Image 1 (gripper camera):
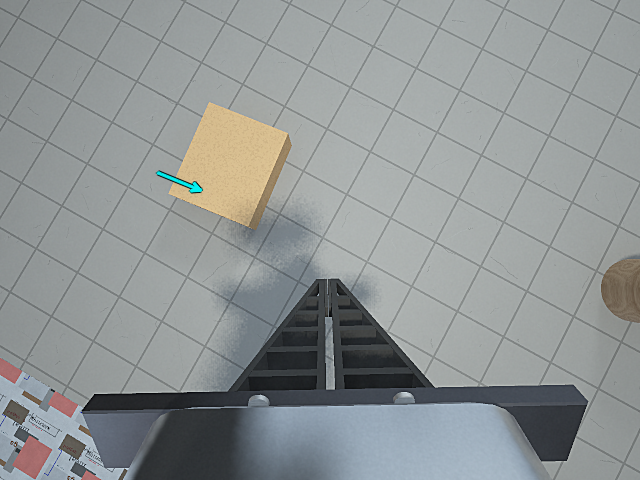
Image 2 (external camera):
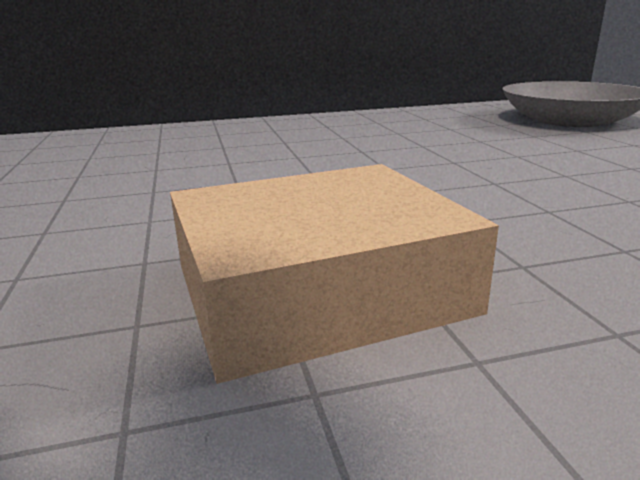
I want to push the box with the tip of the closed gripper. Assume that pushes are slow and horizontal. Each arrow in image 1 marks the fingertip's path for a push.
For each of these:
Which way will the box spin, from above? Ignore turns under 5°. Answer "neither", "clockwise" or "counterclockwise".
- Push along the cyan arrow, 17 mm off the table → counterclockwise
